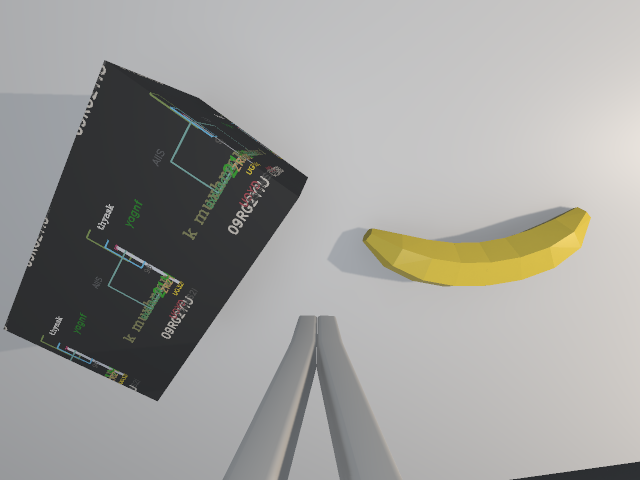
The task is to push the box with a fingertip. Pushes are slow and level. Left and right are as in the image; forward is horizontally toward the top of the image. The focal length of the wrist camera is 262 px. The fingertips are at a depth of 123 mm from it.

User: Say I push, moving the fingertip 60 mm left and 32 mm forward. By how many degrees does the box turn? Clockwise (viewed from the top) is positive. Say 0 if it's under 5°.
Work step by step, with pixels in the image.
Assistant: The push goes from (317, 330) to (176, 267).
In the image, it goes mostly left.
The center of mass is at (179, 241). Projected to the push's height, it's at (155, 257).
The push's line passes through the center of mass.
Pushing left, through the center of mass, slides it with almost no turn.
Answer: 0

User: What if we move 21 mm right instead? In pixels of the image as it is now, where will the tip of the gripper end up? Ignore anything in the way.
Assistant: (361, 330)

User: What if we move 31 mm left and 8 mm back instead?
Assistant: (251, 343)

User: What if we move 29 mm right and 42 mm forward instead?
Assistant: (386, 245)
